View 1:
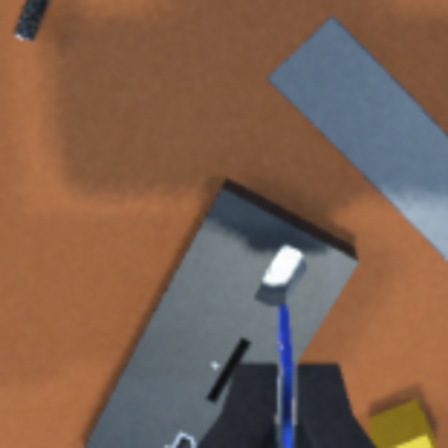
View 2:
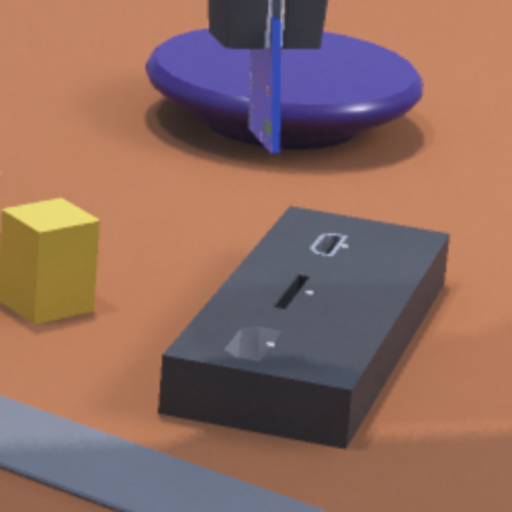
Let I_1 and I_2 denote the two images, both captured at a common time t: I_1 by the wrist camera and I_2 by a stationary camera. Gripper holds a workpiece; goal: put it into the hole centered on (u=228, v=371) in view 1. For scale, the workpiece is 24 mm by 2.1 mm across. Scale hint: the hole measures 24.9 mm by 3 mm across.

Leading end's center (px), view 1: [283, 346]
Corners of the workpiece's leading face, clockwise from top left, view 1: [279, 304], [287, 303], [288, 387], [279, 387]
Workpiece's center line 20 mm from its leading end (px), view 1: [286, 387]
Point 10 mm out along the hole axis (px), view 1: [225, 384]
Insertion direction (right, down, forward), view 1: [0.00, -0.34, 0.94]
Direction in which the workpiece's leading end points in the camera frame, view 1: [-0.05, -0.42, 0.90]
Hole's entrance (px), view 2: [291, 290]
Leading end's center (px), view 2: [264, 141]
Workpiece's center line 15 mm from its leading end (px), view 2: [264, 80]
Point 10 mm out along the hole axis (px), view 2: [295, 254]
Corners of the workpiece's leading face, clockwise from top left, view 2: [248, 129], [257, 128], [279, 153], [271, 153]
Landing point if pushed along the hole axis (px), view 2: [246, 342]
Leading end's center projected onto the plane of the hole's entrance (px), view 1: [287, 278]
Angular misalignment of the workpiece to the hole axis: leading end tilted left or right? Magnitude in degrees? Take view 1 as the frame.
4 degrees left
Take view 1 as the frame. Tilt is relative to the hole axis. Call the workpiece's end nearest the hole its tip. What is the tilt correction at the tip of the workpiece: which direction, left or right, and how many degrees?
Right, 4°
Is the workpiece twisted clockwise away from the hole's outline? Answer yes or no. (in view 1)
No
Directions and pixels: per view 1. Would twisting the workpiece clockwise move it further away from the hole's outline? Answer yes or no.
No
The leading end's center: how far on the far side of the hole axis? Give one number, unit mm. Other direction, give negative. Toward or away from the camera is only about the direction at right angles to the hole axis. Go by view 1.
-34.2
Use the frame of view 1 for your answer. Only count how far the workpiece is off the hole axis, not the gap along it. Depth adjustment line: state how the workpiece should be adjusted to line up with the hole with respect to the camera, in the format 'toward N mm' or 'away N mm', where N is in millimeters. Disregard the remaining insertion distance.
away 34.2 mm
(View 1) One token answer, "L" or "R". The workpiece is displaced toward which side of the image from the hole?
R
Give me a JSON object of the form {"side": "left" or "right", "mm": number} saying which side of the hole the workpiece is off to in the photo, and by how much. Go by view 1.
{"side": "right", "mm": 14.8}
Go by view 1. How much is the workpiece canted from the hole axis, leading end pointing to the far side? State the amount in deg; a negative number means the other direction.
-5
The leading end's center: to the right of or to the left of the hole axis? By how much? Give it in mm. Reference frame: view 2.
10.4 mm left
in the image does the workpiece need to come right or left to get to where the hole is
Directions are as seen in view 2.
right
